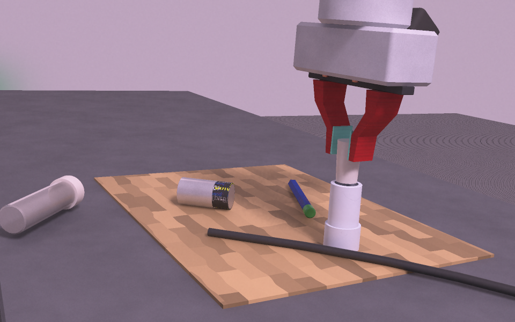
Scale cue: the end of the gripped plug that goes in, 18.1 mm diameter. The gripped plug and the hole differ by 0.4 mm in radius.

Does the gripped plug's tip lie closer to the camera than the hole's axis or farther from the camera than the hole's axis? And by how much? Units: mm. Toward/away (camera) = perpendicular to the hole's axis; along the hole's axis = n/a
Unclear from this view: somewhere between 5 mm closer and 9 mm farther. I'd look again from closer, or from another side.

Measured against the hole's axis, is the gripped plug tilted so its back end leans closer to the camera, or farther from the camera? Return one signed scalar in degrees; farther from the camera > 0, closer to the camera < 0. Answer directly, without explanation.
0

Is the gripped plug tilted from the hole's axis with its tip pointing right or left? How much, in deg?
0 degrees

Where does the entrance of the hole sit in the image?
[346, 183]

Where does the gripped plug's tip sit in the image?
[346, 181]

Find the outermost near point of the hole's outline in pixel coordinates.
[346, 186]

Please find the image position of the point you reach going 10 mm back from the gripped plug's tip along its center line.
[347, 168]

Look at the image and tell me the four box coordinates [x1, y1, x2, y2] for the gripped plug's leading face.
[335, 178, 356, 183]

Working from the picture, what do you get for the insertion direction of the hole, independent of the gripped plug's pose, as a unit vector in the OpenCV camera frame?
[-0.05, 0.98, 0.22]

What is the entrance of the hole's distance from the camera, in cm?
48.0 cm

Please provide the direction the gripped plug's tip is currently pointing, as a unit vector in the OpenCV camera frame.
[-0.06, 0.98, 0.21]

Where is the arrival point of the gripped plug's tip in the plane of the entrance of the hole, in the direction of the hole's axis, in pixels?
[346, 183]
